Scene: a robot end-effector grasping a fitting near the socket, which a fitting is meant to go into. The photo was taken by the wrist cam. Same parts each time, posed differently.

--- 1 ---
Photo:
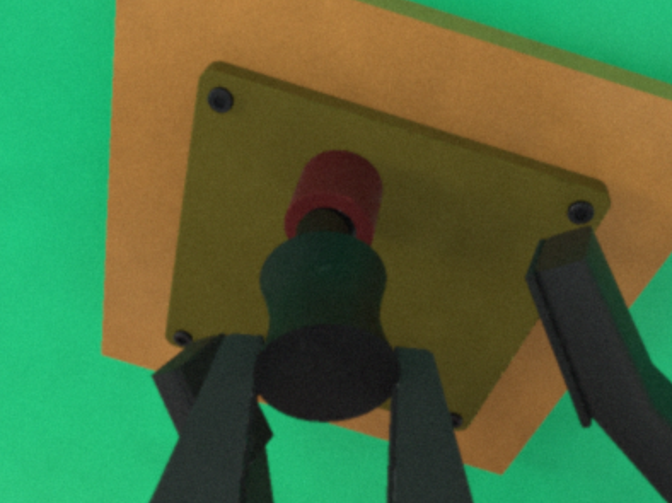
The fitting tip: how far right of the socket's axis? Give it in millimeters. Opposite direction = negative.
-1.5

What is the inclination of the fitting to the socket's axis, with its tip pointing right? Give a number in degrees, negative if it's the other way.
-11
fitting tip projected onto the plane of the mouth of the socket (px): (326, 212)
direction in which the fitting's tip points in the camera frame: [-0.03, -0.65, 0.76]
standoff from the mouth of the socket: 5.4 mm

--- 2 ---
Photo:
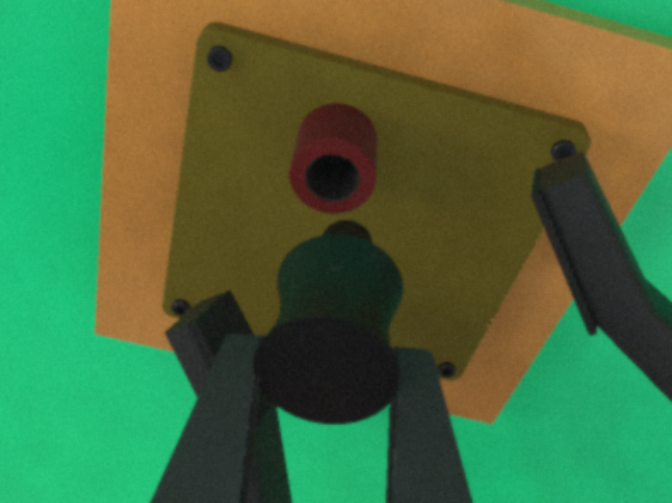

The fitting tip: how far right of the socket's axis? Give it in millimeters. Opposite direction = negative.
+4.3

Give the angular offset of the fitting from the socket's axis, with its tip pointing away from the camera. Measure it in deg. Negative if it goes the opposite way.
+3

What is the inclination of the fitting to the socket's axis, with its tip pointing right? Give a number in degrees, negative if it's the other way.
+2
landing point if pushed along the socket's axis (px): (351, 191)
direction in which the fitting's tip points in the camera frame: [0.11, -0.58, 0.80]
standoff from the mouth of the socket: 17.3 mm

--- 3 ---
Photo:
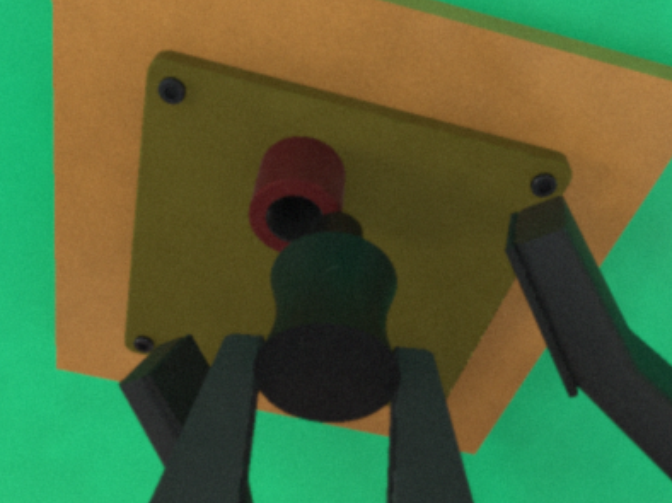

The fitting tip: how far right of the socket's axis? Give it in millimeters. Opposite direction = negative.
+8.5

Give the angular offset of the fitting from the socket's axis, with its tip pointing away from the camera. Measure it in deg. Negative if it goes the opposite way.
0

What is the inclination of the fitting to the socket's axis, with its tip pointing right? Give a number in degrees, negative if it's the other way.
0
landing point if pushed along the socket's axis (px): (338, 221)
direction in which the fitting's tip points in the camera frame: [0.06, -0.64, 0.77]
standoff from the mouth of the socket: 2.8 mm

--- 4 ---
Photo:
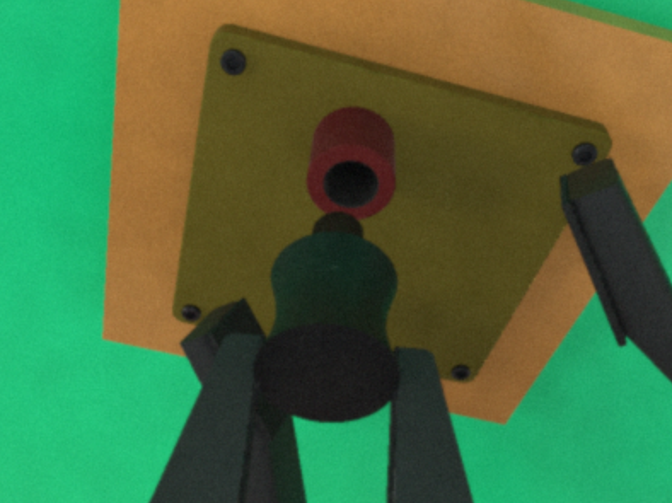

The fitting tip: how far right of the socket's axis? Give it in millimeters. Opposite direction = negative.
-1.8

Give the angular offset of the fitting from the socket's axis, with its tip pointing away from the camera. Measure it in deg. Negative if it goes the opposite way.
0

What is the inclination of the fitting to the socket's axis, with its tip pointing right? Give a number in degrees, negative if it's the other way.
0
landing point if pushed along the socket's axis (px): (341, 190)
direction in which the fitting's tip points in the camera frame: [0.06, -0.64, 0.77]
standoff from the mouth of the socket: 13.8 mm
